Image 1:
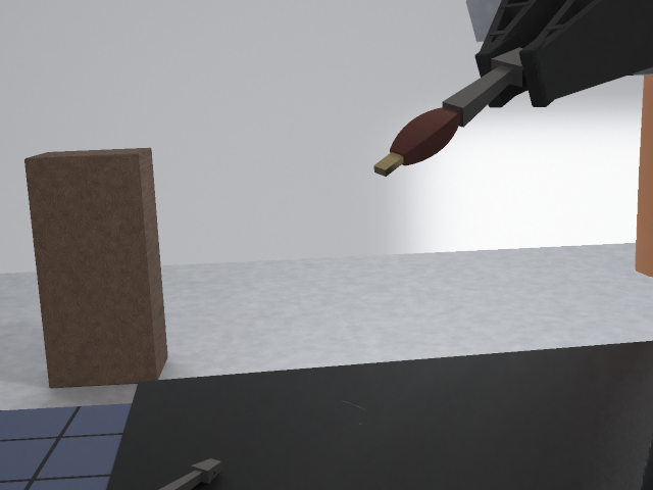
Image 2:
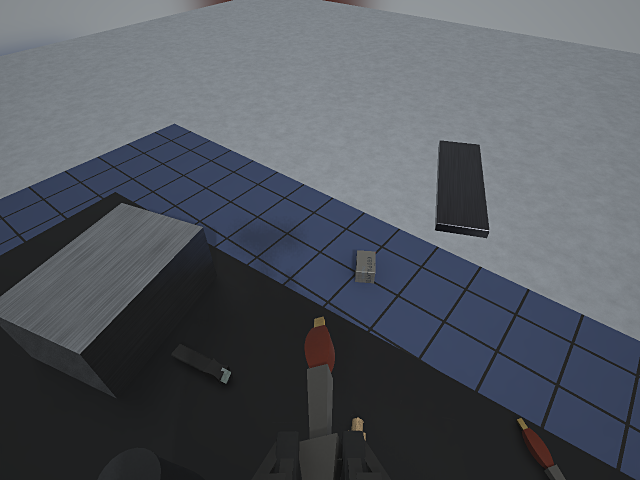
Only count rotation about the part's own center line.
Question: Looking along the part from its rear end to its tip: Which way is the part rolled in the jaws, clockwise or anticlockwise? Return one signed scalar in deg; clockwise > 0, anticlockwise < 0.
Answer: -16
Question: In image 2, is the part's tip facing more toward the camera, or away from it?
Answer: away
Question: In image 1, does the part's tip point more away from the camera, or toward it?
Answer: toward
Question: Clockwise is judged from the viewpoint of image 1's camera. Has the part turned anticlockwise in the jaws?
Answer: no
